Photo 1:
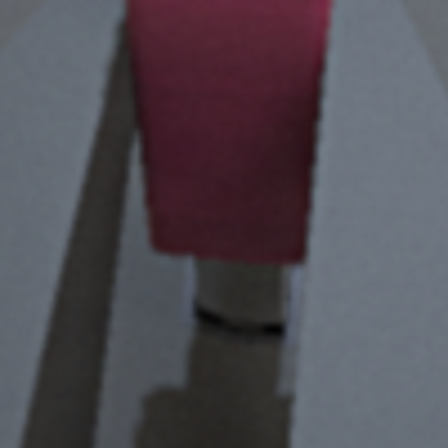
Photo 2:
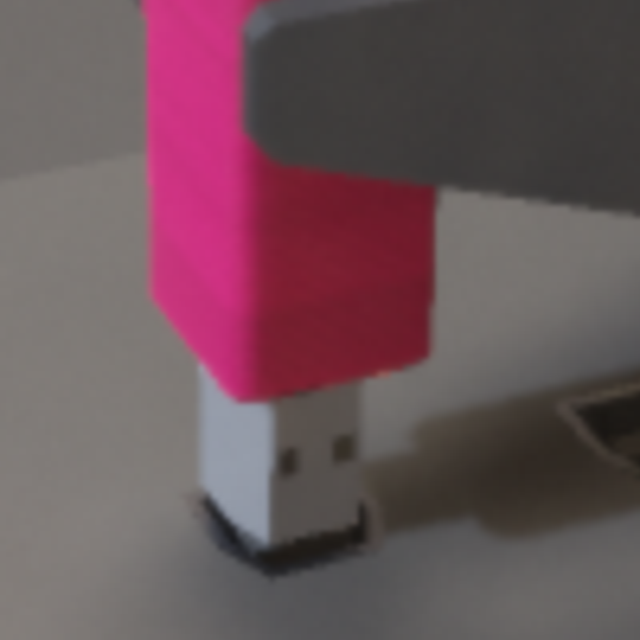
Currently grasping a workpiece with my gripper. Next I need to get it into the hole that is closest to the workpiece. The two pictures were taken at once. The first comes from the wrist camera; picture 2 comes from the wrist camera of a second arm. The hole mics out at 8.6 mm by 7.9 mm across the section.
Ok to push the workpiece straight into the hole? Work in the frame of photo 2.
Yes. It's lined up and straight, so push it straight in.
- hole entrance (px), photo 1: (242, 290)
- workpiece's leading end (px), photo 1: (244, 281)
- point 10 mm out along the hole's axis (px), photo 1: (240, 224)
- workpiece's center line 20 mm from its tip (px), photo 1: (239, 138)
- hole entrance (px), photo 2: (293, 519)
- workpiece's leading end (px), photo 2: (289, 503)
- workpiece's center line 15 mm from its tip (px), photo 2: (290, 284)
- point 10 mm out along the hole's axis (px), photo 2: (295, 376)
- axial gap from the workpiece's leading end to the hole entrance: 1.1 mm
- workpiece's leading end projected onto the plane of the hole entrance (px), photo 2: (289, 518)
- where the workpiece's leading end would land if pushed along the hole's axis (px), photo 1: (244, 288)

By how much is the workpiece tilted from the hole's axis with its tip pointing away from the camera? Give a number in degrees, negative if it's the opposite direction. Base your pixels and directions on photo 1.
0
